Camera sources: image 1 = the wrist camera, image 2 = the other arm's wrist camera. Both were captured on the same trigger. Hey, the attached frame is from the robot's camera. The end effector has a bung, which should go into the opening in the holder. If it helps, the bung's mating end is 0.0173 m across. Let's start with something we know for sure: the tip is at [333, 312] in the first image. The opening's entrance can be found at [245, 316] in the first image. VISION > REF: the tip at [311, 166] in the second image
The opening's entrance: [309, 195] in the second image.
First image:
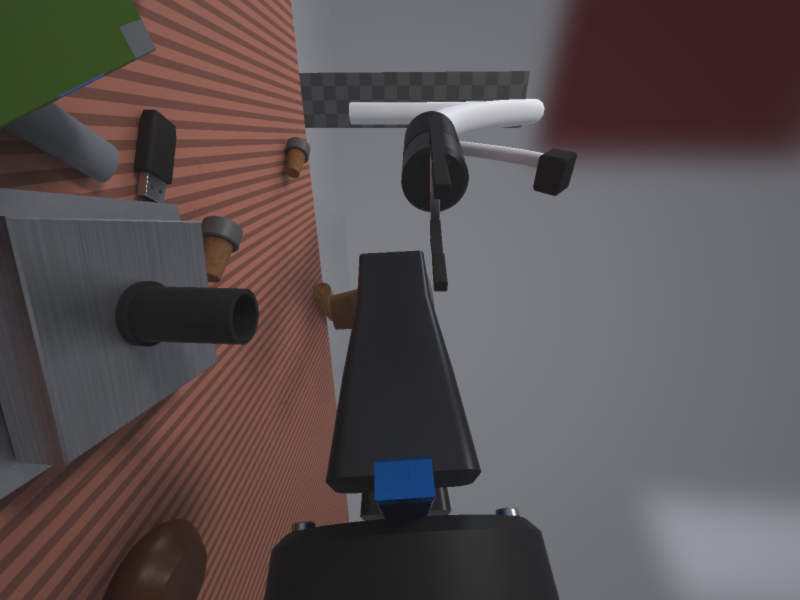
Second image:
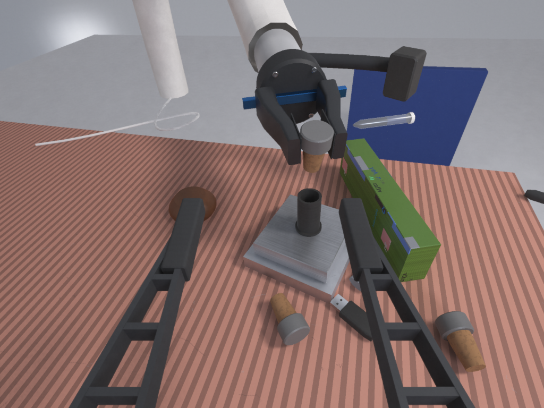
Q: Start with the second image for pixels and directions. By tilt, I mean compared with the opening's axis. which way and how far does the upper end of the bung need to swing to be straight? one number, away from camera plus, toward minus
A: +11.5°
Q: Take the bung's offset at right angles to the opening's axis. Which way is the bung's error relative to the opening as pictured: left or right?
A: Right
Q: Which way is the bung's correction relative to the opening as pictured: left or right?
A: Left
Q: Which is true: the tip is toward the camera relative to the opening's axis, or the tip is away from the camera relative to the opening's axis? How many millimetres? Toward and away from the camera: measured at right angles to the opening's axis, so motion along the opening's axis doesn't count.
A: Toward, 3 mm
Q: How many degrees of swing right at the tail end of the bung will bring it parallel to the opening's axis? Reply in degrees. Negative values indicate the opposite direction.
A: -4.4
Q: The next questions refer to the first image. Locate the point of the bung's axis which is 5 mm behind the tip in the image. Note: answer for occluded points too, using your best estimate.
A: [346, 310]
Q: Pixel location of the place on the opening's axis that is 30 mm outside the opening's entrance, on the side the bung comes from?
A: [320, 318]
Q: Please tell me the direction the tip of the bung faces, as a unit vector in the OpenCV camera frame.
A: [-0.99, 0.15, -0.07]
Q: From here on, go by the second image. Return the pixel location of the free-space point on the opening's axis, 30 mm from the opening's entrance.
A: [310, 168]
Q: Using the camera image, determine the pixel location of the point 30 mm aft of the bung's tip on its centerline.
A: [315, 138]
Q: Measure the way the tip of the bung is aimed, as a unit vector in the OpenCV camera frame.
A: [0.00, 0.58, 0.81]
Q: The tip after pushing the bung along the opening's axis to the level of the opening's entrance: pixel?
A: [310, 198]
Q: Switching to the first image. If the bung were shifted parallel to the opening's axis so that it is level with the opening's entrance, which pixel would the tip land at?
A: [248, 310]
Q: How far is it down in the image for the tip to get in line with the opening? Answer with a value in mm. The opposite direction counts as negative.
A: 2
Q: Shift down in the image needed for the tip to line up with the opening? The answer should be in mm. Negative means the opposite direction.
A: 2
